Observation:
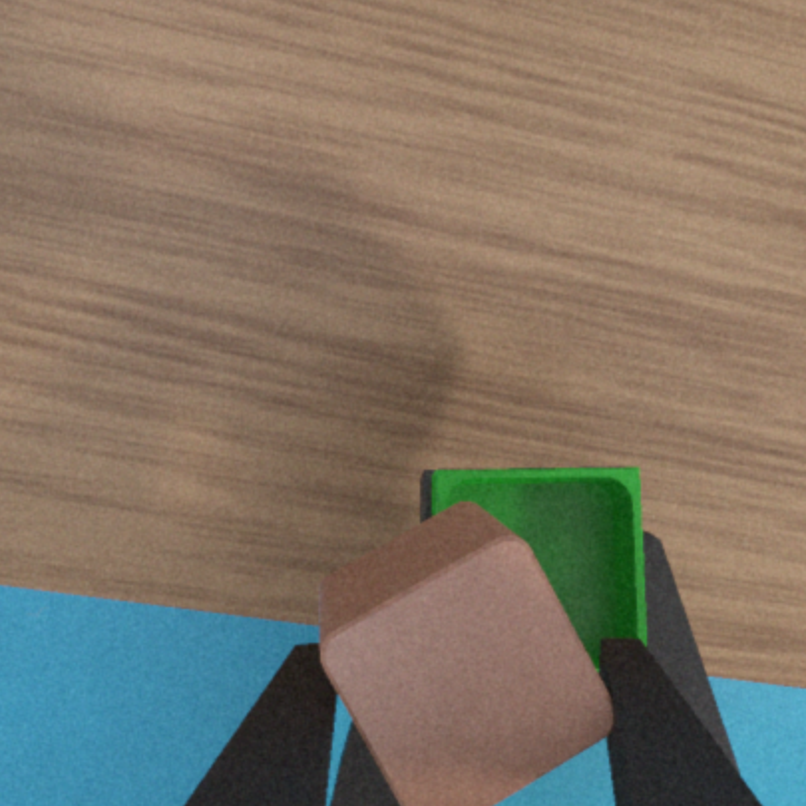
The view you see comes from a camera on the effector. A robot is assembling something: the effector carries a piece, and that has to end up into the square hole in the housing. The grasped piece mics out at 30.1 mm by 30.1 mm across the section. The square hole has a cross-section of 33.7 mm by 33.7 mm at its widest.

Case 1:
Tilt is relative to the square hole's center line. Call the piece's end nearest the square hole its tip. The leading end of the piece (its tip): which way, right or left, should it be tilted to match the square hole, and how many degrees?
Right, 4°

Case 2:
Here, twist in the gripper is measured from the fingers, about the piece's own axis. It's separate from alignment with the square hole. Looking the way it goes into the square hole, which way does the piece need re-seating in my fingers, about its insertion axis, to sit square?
Clockwise

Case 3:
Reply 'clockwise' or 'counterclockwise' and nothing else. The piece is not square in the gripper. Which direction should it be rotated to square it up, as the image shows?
clockwise

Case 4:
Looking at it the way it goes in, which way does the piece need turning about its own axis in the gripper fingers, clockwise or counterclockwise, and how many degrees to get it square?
28° clockwise

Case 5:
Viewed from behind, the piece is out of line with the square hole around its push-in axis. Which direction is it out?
Counterclockwise

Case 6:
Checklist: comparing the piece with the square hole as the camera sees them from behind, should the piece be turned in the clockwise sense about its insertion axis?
Yes

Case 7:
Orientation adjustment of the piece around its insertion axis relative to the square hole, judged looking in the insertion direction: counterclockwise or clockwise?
clockwise

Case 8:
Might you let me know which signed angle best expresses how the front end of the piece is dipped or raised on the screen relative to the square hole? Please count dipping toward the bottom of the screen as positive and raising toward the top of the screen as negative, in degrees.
-9°

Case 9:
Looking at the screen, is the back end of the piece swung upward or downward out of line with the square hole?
downward

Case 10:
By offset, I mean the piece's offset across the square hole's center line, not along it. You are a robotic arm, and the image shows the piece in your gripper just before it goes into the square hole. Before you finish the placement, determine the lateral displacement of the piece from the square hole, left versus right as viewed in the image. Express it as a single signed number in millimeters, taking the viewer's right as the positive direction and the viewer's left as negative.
-19 mm

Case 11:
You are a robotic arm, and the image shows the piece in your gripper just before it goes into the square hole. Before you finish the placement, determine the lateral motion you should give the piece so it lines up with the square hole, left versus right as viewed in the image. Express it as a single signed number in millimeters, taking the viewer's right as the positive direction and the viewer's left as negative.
+19 mm

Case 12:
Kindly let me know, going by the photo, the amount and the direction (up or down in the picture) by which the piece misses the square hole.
Down, 7 mm

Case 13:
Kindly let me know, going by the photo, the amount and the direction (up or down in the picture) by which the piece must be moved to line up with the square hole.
Up, 7 mm

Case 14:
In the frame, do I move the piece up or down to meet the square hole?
up
